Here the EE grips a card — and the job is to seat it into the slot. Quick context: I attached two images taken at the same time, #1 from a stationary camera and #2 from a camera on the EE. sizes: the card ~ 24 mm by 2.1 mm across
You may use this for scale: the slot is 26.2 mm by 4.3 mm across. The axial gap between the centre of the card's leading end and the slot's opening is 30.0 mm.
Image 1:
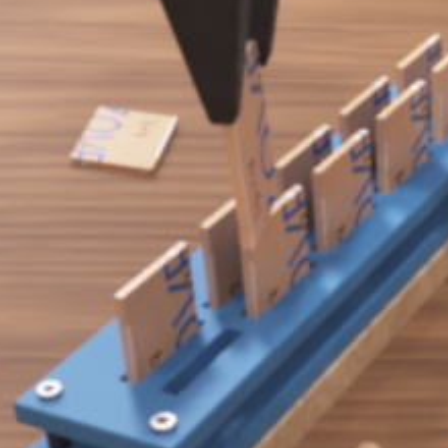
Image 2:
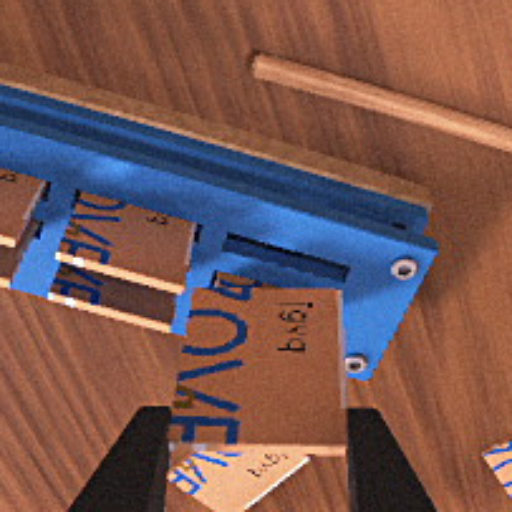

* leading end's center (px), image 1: (261, 222)
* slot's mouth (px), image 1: (202, 359)
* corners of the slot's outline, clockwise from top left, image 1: (158, 390), (226, 326), (244, 330), (176, 395)
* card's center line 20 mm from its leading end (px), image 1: (246, 124)
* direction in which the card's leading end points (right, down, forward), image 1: [0.20, 0.87, 0.45]
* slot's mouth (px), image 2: (286, 258)
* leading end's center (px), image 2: (267, 292)
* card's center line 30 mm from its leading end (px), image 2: (257, 437)
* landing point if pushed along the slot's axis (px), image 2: (271, 198)
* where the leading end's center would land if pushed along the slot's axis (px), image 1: (274, 354)

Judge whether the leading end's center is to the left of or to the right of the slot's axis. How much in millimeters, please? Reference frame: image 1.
right, 14.5 mm

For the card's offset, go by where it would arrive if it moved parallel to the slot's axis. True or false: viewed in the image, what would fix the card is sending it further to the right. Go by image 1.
False

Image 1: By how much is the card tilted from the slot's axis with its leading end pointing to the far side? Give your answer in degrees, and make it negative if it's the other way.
-2

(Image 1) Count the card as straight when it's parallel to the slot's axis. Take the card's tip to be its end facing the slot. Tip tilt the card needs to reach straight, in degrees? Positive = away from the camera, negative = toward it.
+2°

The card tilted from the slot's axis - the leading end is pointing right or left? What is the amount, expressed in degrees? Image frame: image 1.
right, 3 degrees

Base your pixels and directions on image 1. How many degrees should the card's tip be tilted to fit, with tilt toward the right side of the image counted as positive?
-3°

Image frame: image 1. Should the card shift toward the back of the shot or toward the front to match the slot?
Toward the back

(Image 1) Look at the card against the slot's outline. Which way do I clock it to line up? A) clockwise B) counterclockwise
A
